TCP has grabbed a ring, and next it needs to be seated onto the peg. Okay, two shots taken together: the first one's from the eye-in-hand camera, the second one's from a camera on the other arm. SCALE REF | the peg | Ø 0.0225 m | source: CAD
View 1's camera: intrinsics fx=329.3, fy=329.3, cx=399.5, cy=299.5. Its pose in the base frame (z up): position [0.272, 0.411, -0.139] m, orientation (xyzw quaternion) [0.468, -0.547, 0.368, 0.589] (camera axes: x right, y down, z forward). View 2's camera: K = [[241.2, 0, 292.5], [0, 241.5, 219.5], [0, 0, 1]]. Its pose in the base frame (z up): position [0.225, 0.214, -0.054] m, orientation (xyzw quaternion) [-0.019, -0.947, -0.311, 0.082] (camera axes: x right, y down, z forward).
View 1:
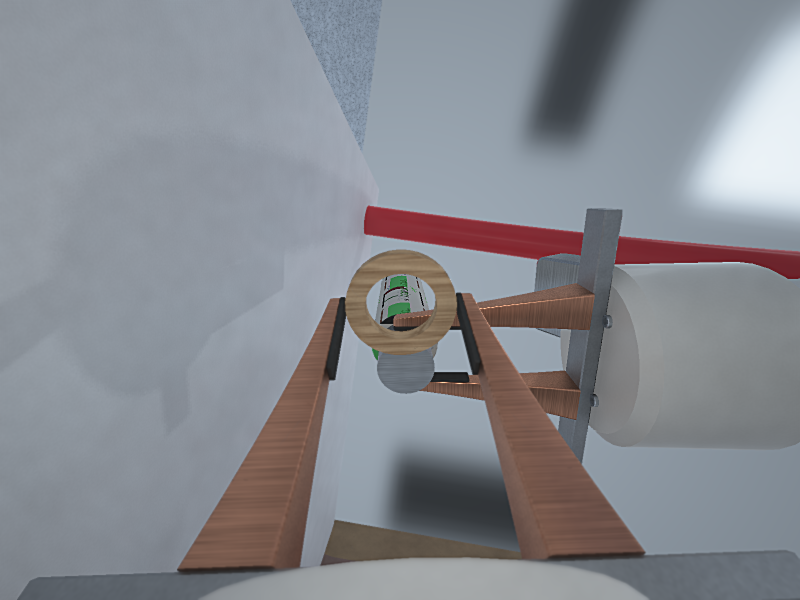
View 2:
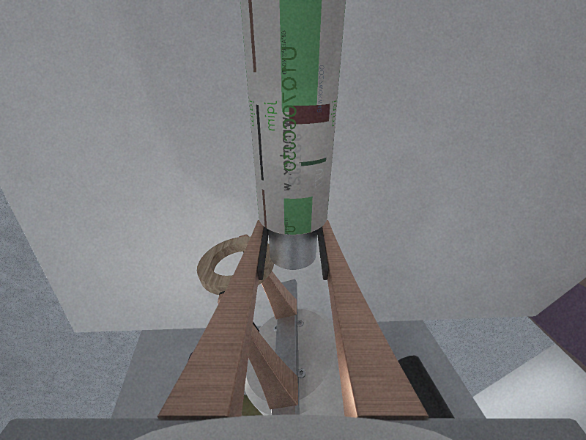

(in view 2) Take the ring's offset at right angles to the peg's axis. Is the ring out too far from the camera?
Yes
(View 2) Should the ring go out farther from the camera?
No
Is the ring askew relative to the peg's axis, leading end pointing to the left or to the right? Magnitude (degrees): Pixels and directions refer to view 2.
left, 6.4 degrees
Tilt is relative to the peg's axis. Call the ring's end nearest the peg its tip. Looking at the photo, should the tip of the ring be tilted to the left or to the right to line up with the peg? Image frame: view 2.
To the right.
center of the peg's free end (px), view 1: (405, 368)
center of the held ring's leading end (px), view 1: (400, 301)
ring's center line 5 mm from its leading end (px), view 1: (401, 307)
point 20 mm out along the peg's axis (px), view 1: (407, 399)
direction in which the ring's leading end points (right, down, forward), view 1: [-0.02, -0.41, 0.91]
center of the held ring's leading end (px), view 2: (235, 258)
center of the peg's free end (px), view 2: (292, 253)
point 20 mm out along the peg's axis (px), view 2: (292, 283)
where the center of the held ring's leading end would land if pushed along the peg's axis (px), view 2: (234, 252)
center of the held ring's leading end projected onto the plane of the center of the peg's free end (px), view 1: (400, 298)
